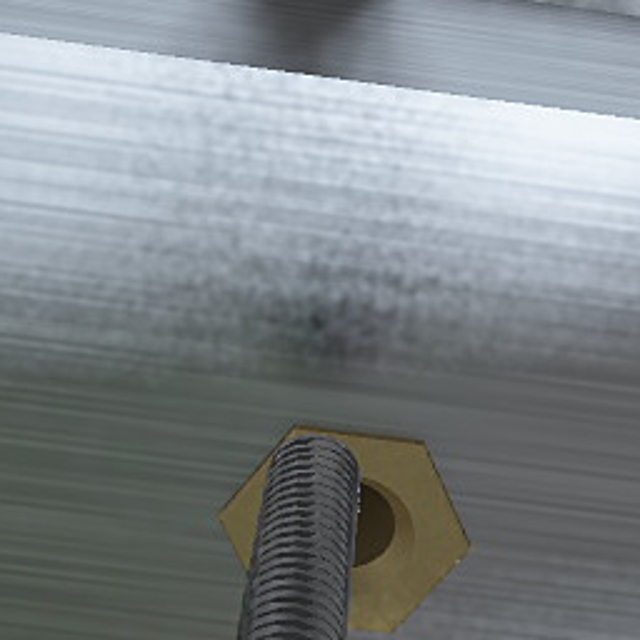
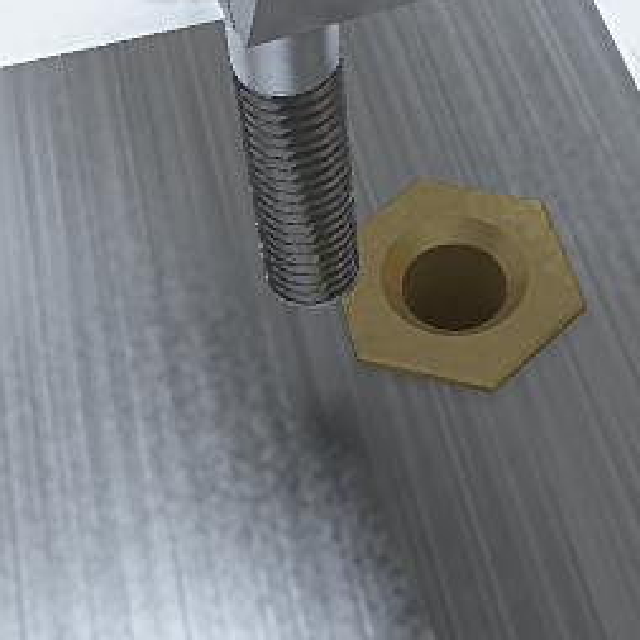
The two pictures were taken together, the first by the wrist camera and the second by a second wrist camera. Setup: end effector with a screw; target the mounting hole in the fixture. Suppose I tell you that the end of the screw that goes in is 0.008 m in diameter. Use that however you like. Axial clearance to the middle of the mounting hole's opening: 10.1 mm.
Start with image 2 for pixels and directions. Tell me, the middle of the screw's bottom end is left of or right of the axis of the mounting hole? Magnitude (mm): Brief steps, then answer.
Tip at (312, 272), mounting hole at (453, 274)
Gap along the axis ≈ 10.1 mm
Pushed straight in, it lands at (322, 342)
Its miss has a component of 136.6 px left
Scale that way ≈ 11.43 px/mm
Offset = 136.6 / 11.43 = 12.0 mm
=> 12.0 mm left

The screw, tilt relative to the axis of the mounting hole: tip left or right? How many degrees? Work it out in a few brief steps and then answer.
Tip at (312, 272)
20 mm back along its center line: (292, 110)
If it were straight, that would be at (289, 107)
The difference has a component of 3.5 px right
At about 13.69 px/mm, that's 3.5 / 13.69 = 0.3 mm
Its back end leans asin(0.3 / 20) = 1° that way, so its tip points left
=> 1° left

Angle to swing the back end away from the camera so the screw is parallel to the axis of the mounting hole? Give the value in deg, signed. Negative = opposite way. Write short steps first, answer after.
Tip at (312, 272)
20 mm back along its center line: (292, 110)
If it were straight, that would be at (289, 107)
The difference has a component of 2.9 px closer to the camera
At about 10.12 px/mm, that's 2.9 / 10.12 = 0.3 mm
Its back end leans asin(0.3 / 20) = 1° that way, so its tip points farther from the camera
=> 1

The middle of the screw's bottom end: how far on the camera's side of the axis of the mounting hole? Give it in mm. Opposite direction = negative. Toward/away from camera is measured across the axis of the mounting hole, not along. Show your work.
Image 2: tip at (312, 272), mounting hole at (453, 274)
Image 1: tip at (314, 472), mounting hole at (344, 536)
Let g be the gap along the axis, d the offset away from image 2's camera, and s the offset to the right in image 2
s ≈ -12.0 mm
In image 2 it looks 0.5 mm out along the axis: 0.59 g + 0.8 d + 0.06 s = 0.5
In image 1 it looks -2.9 mm across the axis (right is positive): 0.97 d - 0.24 s = -2.9
Solving: g = 10.1 mm, d = -6.0 mm
=> 6.0

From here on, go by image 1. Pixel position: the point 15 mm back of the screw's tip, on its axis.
(298, 585)

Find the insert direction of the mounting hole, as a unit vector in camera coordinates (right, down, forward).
[0.01, -0.29, 0.96]

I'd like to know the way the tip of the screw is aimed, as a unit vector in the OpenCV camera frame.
[0.02, -0.30, 0.96]

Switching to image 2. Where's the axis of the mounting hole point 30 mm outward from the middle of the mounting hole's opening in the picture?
(444, 36)

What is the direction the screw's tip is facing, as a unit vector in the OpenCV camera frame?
[0.07, 0.70, 0.71]

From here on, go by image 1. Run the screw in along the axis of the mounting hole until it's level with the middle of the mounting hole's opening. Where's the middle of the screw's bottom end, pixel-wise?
(321, 409)

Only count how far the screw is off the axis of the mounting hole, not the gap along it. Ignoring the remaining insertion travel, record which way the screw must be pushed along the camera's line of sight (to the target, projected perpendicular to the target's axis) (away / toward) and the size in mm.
Away, 13.0 mm

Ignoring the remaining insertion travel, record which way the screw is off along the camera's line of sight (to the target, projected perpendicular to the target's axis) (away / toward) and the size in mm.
Toward, 13.0 mm
